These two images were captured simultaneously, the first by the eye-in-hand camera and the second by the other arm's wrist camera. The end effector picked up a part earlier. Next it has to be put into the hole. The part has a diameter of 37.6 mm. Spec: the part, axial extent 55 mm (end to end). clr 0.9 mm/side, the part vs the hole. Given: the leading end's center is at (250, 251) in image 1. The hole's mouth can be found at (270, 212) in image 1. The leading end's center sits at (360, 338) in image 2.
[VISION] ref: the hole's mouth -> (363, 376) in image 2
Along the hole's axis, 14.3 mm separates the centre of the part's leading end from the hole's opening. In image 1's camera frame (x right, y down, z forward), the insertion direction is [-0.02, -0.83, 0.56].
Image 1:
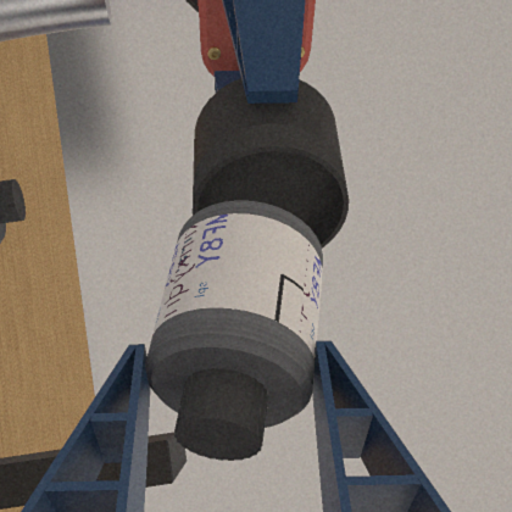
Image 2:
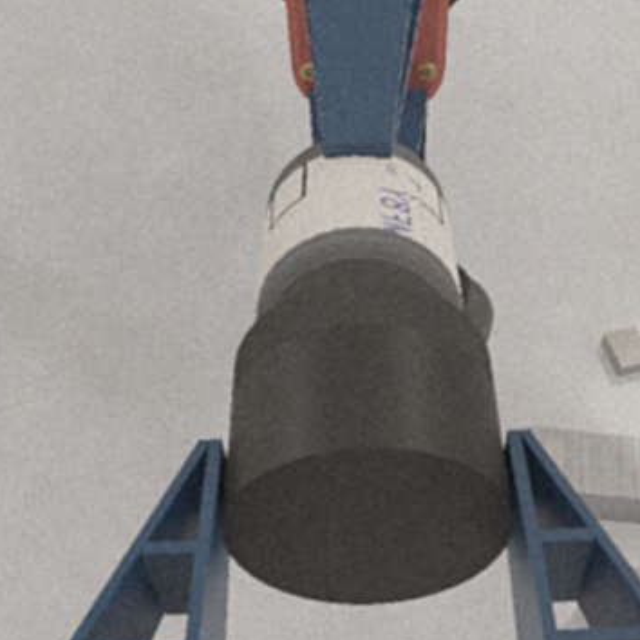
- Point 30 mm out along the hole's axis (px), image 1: (276, 297)
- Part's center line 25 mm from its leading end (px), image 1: (237, 328)
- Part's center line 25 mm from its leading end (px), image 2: (357, 262)
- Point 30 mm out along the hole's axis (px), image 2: (359, 254)
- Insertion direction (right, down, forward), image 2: [0.03, 0.80, -0.60]
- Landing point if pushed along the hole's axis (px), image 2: (362, 399)
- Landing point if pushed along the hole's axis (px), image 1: (248, 213)
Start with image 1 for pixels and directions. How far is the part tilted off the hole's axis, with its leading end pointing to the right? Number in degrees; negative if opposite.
9
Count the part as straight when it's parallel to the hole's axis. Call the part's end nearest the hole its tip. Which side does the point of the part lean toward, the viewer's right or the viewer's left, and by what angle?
The viewer's right, 9°
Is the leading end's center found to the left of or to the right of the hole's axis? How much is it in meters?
Left, 0.0059 m
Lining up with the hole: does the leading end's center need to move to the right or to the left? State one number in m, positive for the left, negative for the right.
-0.0059
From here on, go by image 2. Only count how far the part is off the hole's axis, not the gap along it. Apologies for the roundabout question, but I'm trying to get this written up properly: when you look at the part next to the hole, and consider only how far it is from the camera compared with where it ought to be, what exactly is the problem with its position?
It's too far from the camera
